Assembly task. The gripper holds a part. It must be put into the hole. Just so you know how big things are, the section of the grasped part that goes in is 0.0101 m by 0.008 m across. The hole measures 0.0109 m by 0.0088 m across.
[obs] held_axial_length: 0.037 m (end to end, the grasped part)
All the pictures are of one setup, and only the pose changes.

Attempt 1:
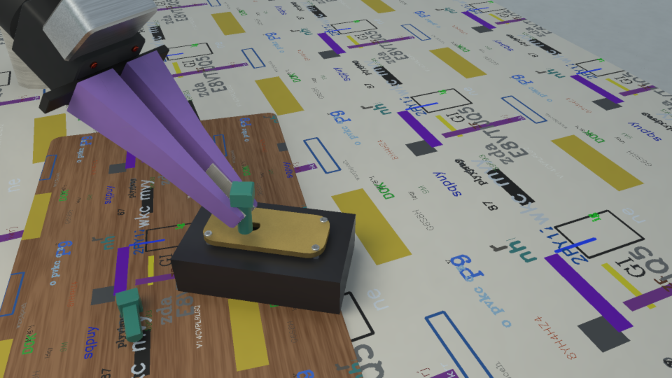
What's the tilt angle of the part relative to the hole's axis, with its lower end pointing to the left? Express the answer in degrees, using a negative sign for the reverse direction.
2
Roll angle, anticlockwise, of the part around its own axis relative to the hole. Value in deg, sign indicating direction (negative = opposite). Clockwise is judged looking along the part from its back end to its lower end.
11
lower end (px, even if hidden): (245, 230)
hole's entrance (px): (252, 225)
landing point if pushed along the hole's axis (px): (246, 237)
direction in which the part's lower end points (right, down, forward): [-0.04, 0.79, 0.61]

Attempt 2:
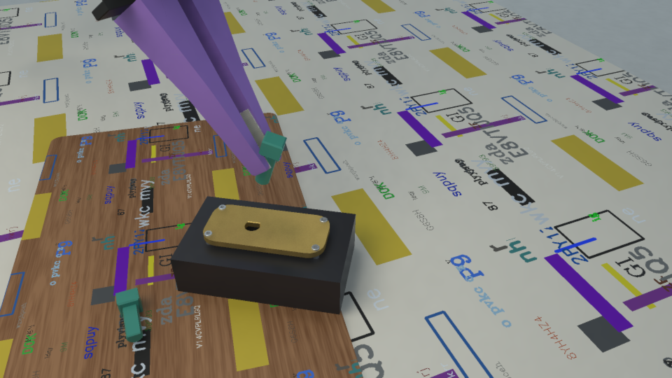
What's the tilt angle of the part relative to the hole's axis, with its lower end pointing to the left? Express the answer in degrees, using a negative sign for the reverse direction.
17
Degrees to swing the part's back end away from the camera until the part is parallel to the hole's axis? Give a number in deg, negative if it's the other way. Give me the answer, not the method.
6
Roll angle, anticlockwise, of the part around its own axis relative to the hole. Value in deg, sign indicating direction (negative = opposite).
3
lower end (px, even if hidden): (261, 180)
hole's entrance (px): (252, 225)
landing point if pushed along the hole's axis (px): (264, 212)
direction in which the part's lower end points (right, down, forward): [-0.31, 0.72, 0.61]

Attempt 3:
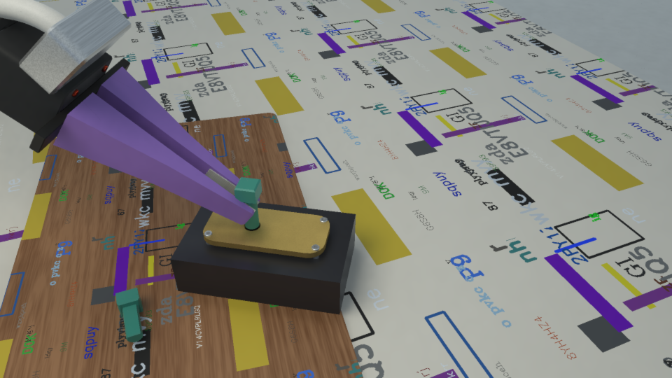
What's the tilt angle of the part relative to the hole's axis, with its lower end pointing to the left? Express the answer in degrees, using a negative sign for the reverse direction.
0
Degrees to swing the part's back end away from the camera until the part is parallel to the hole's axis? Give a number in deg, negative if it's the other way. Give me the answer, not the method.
0
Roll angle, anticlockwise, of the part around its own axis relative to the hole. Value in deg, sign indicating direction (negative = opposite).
0
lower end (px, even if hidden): (252, 225)
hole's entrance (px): (252, 225)
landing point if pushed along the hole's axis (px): (252, 225)
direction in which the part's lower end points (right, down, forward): [-0.01, 0.79, 0.61]

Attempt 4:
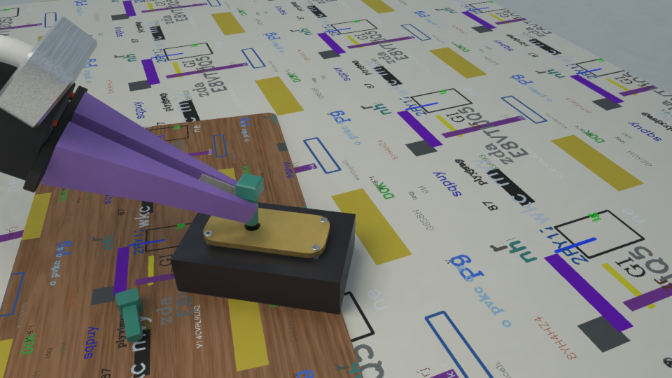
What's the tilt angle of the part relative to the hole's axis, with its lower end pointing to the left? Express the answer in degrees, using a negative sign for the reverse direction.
3
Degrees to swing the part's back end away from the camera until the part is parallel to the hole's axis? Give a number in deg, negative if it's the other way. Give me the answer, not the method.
1
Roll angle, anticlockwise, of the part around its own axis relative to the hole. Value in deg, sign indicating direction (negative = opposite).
-5
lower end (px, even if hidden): (251, 221)
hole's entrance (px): (252, 225)
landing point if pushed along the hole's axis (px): (251, 225)
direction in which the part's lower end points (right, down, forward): [-0.06, 0.78, 0.62]

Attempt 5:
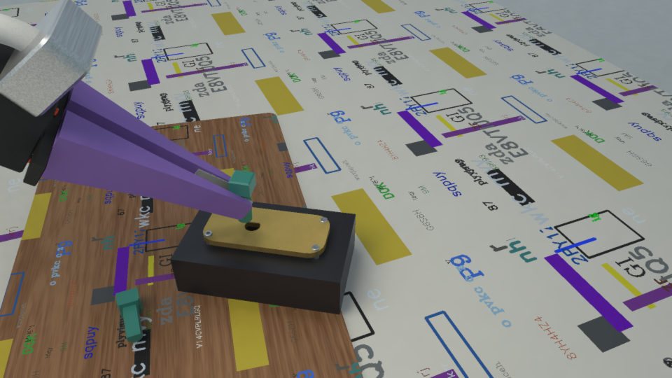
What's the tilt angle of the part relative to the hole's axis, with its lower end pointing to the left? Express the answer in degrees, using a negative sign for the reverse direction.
2
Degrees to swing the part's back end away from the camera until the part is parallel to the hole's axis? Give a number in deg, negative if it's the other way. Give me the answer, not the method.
1
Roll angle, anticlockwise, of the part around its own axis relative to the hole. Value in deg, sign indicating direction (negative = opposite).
1
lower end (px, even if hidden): (245, 218)
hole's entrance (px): (252, 225)
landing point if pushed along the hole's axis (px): (246, 227)
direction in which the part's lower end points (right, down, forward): [-0.04, 0.78, 0.62]

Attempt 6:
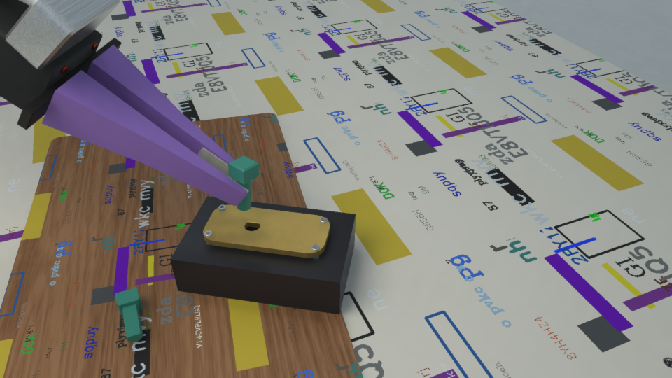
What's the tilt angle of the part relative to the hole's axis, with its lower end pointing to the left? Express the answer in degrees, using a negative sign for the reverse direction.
5
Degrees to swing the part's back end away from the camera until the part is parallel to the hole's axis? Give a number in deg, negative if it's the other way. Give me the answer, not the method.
-2
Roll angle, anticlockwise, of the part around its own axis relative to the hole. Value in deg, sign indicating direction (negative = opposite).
-27
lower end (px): (244, 207)
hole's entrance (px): (252, 225)
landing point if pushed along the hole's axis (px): (245, 222)
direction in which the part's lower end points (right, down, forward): [-0.09, 0.81, 0.57]

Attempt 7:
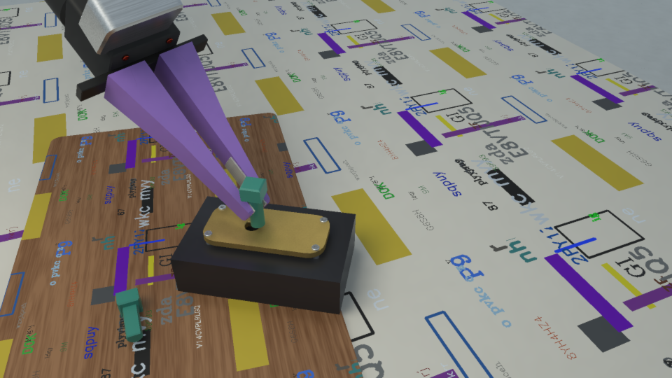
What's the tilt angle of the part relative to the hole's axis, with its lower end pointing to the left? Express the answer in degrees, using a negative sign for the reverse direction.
-1
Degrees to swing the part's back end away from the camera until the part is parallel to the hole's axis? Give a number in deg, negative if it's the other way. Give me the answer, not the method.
2
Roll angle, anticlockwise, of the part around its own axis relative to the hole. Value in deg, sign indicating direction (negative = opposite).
-1
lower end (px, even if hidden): (258, 224)
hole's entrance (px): (252, 225)
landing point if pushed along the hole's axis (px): (258, 226)
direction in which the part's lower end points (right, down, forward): [0.01, 0.77, 0.64]

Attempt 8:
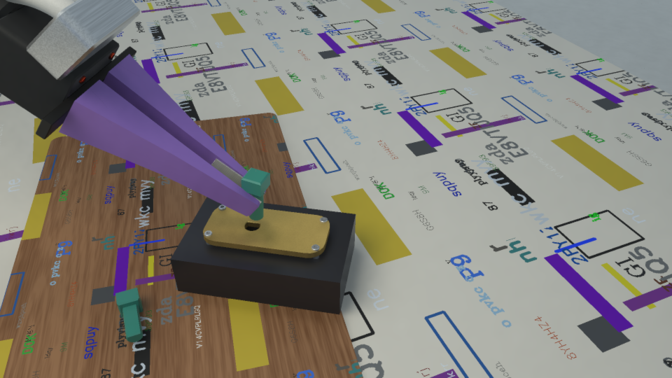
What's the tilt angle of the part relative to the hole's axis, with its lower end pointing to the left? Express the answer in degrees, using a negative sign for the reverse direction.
4
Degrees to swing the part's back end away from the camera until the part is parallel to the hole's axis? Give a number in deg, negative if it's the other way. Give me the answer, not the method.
3
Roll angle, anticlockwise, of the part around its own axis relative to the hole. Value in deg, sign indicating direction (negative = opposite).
-10
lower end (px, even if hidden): (256, 216)
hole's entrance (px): (252, 225)
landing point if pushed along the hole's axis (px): (257, 223)
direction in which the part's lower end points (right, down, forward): [-0.08, 0.76, 0.64]
